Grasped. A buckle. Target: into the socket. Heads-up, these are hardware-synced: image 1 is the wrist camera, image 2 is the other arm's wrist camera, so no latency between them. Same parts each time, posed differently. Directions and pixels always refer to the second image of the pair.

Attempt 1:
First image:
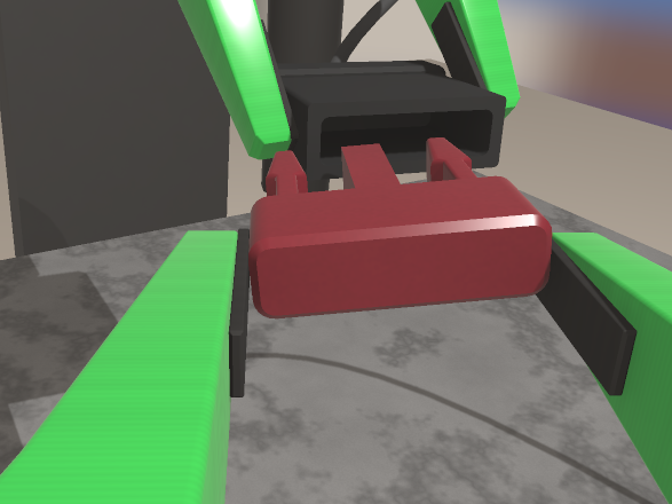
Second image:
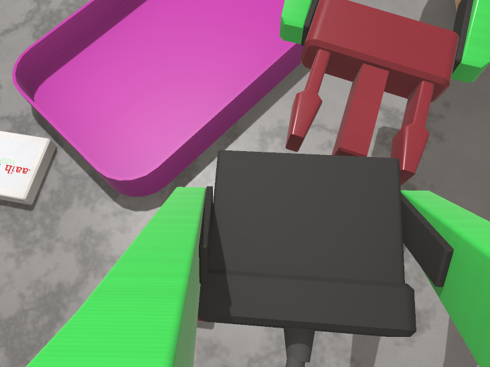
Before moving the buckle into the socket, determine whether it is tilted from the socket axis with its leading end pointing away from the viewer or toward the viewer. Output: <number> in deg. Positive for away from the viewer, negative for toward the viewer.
-4
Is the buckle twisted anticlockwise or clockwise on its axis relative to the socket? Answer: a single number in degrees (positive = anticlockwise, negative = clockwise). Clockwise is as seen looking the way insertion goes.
6
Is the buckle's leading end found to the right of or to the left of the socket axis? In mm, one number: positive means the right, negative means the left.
9.5
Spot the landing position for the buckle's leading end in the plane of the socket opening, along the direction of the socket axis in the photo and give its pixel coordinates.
(347, 175)

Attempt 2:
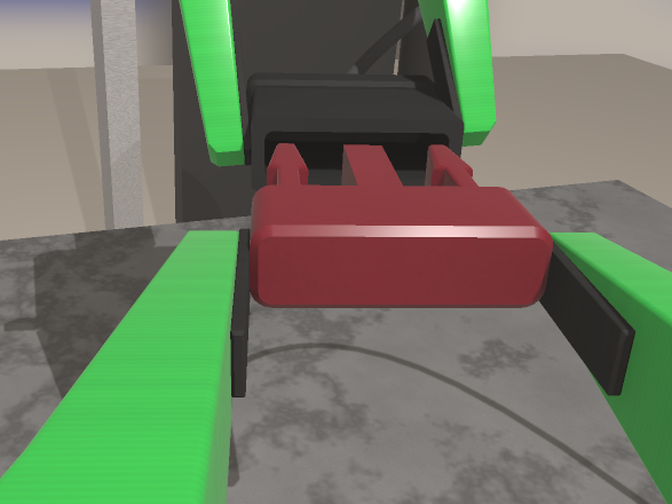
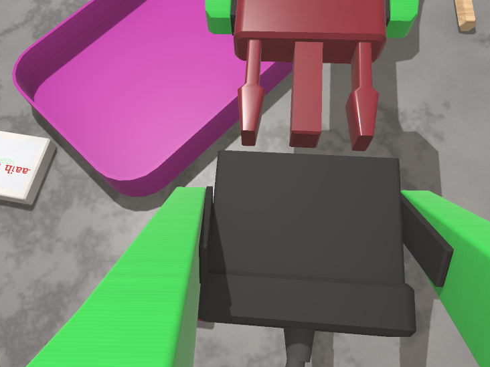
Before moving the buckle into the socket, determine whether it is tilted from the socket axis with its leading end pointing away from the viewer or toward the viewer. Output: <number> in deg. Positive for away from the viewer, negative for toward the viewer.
0
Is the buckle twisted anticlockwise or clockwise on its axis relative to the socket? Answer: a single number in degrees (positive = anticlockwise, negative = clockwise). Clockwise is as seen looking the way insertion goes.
0
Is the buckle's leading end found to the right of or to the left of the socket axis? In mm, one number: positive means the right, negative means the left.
0.0
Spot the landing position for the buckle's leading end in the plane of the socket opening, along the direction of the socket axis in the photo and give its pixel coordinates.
(303, 166)

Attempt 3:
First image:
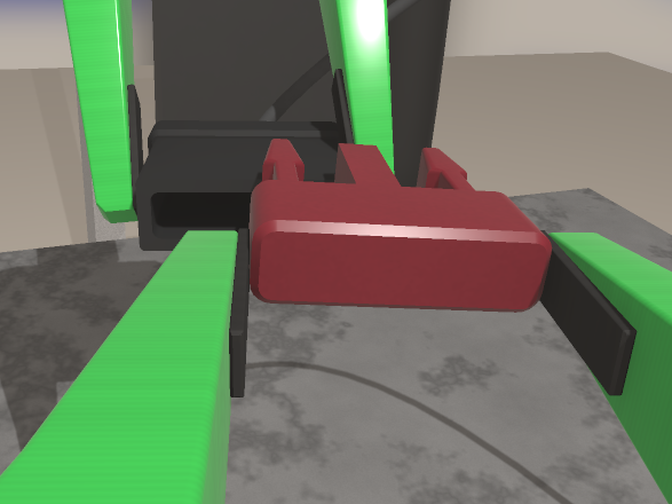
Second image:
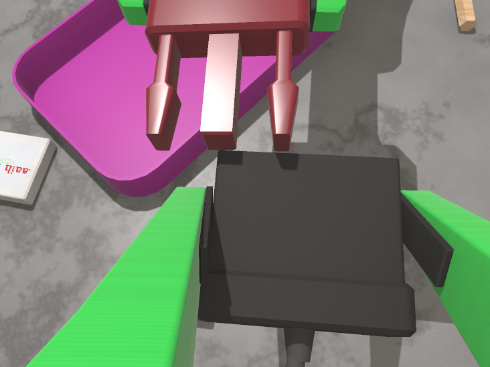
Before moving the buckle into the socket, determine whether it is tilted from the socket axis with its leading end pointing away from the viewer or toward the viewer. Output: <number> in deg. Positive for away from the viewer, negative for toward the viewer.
0
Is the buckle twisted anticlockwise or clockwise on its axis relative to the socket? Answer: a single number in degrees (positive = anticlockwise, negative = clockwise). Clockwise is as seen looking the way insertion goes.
-3
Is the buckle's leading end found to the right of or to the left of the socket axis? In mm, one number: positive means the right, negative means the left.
-18.3
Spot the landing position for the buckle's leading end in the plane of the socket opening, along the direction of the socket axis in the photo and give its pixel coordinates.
(218, 144)

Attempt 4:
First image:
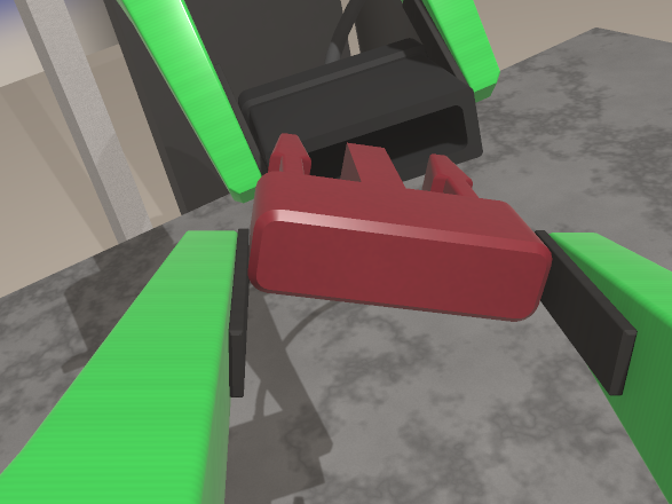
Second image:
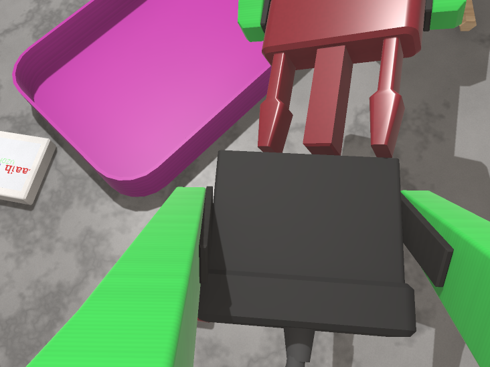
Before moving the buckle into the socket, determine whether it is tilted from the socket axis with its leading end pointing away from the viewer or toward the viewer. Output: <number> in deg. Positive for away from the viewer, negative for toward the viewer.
5
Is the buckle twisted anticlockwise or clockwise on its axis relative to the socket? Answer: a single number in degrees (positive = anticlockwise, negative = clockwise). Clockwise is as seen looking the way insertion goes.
-24
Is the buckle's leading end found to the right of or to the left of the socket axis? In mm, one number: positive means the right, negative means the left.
3.8
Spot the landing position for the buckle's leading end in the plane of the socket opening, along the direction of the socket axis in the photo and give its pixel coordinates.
(321, 166)

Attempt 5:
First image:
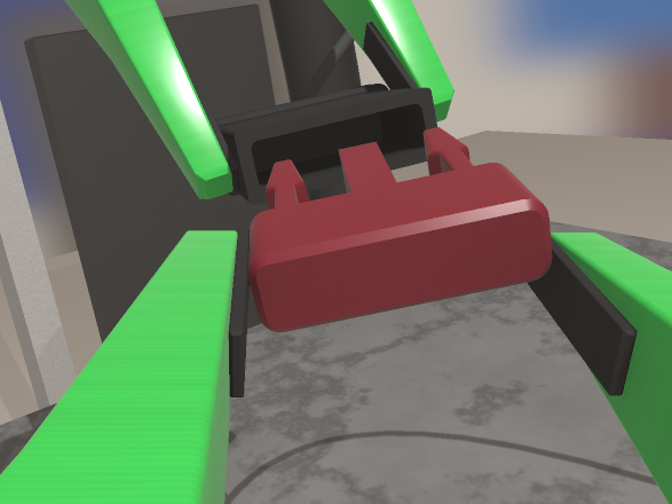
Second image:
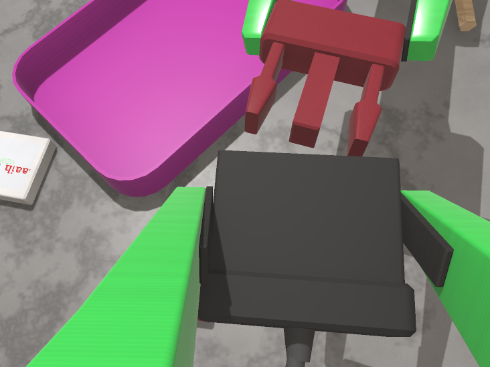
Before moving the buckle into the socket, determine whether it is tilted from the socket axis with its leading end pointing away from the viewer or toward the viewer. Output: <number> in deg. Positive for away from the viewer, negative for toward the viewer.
-12
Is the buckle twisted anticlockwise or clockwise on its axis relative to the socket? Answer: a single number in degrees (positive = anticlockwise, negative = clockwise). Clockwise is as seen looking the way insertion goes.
1
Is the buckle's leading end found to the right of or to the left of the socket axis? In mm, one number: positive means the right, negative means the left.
-0.3
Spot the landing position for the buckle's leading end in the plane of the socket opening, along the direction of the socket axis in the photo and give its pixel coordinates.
(302, 172)

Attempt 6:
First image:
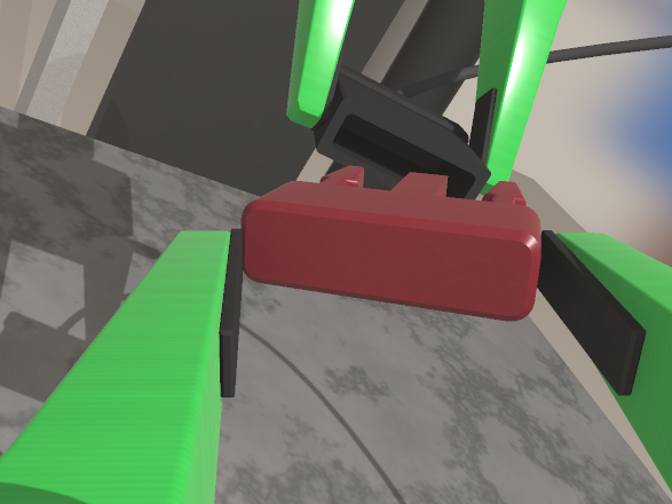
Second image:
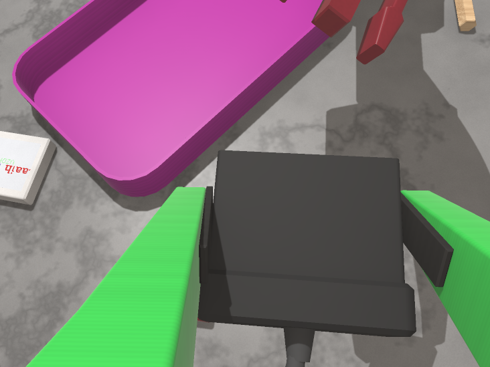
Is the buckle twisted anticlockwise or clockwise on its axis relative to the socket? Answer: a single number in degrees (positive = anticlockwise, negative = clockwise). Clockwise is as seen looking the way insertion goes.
26
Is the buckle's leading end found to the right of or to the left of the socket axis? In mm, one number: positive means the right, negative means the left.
5.1
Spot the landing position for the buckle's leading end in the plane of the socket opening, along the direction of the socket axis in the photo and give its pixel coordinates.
(328, 160)
